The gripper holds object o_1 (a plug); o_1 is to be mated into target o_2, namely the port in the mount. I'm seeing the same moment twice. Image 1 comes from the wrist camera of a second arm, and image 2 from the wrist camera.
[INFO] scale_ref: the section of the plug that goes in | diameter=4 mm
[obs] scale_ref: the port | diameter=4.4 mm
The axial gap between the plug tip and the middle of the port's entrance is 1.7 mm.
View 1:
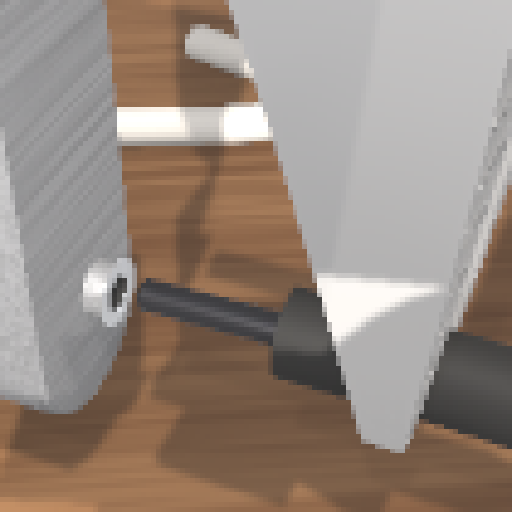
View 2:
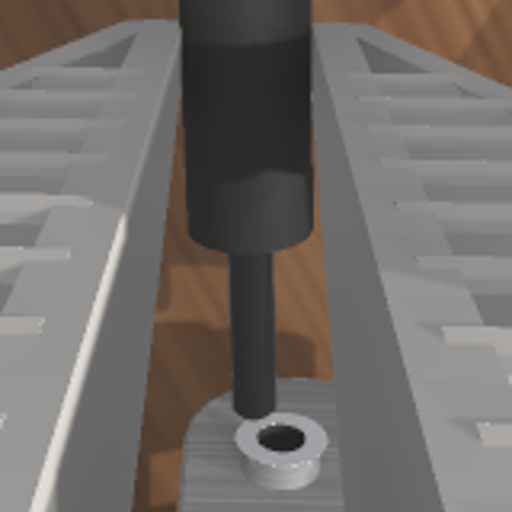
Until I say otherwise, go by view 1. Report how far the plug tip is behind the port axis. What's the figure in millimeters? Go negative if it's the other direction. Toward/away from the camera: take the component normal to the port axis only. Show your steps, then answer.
View 1: tip at x=141, y=293, port at x=117, y=292
View 2: tip at x=254, y=412, port at x=281, y=438
Let g be the gap along the axis, d the offset away from view 1's camera, and s the offset downward in view 1
s ≈ -0.7 mm
In view 1 it looks 2.6 mm out along the axis: 0.92 g + 0.39 d = 2.6
In view 2 it looks -2.5 mm across the axis (right is positive): -0.73 d + 0.68 s = -2.5
Solving: g = 1.7 mm, d = 2.8 mm
Answer: 2.8
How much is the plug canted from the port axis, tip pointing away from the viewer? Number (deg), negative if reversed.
-2
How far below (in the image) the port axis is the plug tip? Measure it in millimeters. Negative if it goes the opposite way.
-0.7
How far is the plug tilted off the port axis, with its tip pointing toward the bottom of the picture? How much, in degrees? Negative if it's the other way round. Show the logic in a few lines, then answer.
Tip at x=141, y=293
30 mm back along its center line: x=386, y=360
If it were straight, that would be at x=384, y=363
The difference has a component of 3.4 px toward the top of the picture
At about 8.95 px/mm, that's 3.4 / 8.95 = 0.4 mm
Its rear end leans asin(0.4 / 30) = 1° that way, so its tip points toward the bottom of the picture
Answer: 1
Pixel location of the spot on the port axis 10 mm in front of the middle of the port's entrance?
x=196, y=314
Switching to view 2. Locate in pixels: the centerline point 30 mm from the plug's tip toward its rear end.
x=246, y=94
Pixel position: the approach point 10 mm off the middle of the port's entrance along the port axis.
x=284, y=338
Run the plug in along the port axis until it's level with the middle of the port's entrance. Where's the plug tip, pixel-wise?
x=254, y=428
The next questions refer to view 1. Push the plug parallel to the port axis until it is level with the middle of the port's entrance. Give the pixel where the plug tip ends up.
x=128, y=289
